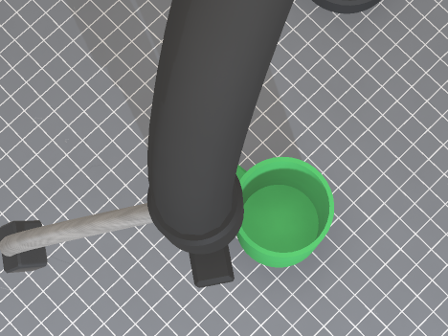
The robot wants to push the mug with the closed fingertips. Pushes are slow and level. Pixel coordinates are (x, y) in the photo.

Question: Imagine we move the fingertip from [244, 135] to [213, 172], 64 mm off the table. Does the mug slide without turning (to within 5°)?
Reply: No
